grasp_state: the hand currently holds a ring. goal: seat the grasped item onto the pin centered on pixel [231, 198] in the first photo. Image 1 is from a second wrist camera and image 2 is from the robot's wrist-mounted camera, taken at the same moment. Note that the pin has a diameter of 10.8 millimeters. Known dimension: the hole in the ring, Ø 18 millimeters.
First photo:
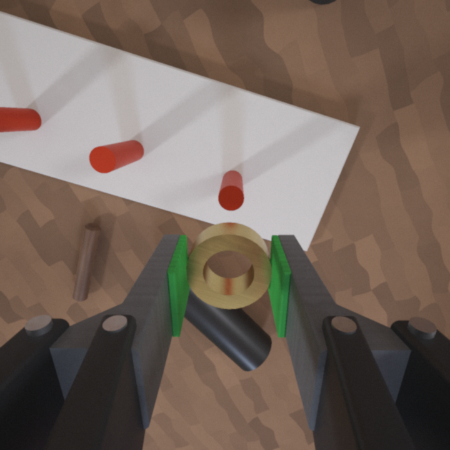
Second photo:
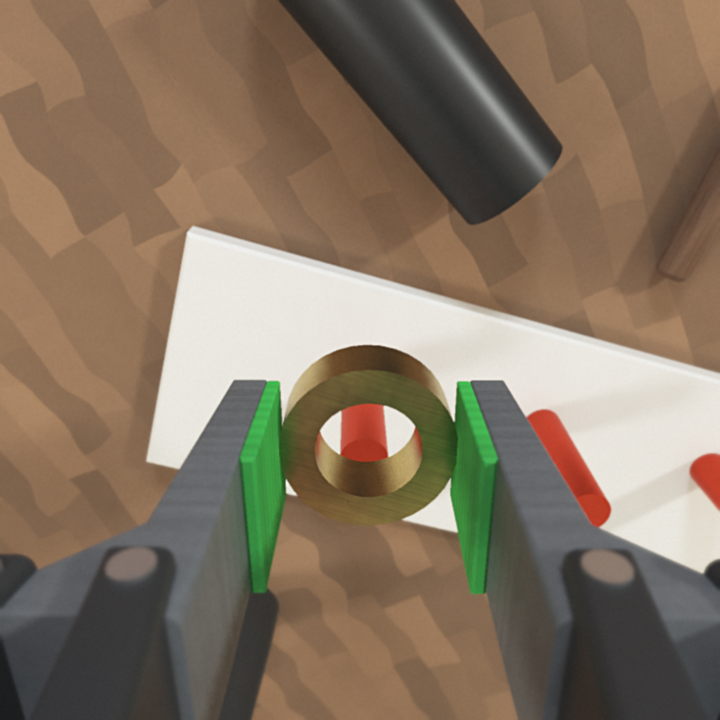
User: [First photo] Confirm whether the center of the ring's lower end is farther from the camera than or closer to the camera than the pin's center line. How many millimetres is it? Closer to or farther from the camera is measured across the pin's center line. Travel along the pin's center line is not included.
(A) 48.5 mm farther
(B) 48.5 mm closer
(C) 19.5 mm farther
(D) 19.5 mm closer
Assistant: C
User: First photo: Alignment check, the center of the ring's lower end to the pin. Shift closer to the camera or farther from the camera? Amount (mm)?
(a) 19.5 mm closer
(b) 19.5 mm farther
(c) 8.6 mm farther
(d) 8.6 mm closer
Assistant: a
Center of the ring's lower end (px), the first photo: [229, 258]
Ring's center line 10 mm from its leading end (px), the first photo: [228, 271]
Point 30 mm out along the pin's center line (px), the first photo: [229, 221]
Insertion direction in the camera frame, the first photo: [0.04, -0.33, 0.94]
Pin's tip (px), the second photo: [364, 459]
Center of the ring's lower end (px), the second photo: [367, 419]
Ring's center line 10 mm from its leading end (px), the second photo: [368, 447]
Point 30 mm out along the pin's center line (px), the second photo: [367, 556]
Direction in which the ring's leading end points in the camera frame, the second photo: [-0.01, -0.39, 0.92]
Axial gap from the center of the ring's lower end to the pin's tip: 15.8 mm
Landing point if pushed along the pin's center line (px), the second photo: [365, 380]
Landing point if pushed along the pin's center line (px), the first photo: [230, 242]
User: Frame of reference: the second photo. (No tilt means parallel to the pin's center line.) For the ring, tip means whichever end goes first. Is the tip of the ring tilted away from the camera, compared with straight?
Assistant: Yes
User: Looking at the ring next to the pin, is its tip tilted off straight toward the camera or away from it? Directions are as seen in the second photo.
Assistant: Its tip is tilted off away from the camera.
